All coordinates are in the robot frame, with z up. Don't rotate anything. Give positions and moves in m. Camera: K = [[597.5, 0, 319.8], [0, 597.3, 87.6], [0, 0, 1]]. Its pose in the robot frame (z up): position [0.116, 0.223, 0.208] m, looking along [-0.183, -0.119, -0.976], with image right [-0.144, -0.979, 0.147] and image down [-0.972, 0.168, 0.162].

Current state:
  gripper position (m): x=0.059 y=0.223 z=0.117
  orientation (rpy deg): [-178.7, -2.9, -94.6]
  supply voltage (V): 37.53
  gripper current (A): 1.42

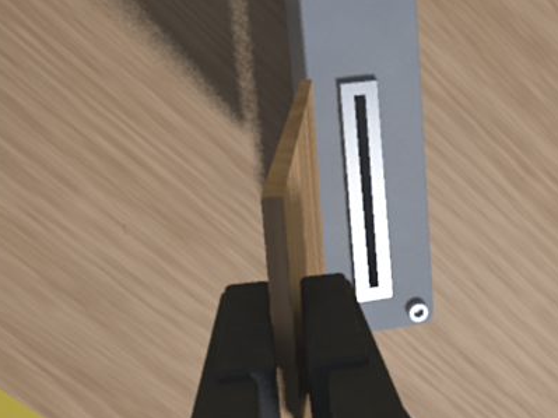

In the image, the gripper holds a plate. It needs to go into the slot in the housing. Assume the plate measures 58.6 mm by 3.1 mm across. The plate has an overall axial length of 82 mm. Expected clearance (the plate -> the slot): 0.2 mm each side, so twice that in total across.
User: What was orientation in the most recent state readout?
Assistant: [-178.7, -2.9, -94.6]

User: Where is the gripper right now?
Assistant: x=0.059 y=0.223 z=0.117

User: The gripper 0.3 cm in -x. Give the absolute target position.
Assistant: x=0.056 y=0.223 z=0.117

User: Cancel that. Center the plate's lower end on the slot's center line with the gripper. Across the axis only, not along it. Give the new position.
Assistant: x=0.051 y=0.208 z=0.117
